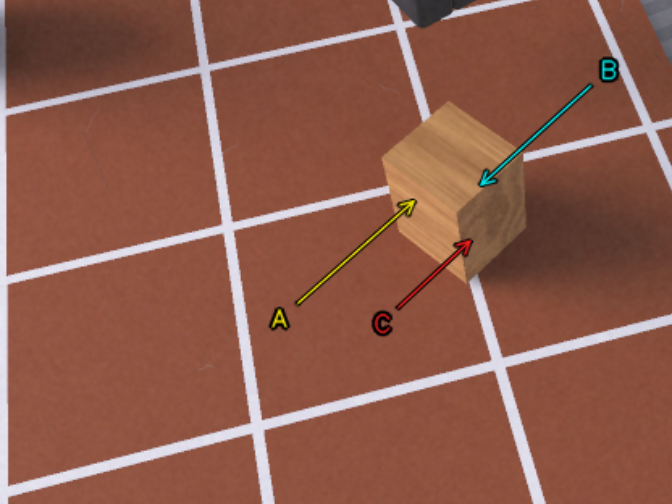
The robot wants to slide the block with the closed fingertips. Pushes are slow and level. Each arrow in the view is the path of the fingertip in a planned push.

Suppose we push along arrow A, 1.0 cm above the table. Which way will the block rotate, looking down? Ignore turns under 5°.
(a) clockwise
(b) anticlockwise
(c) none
a
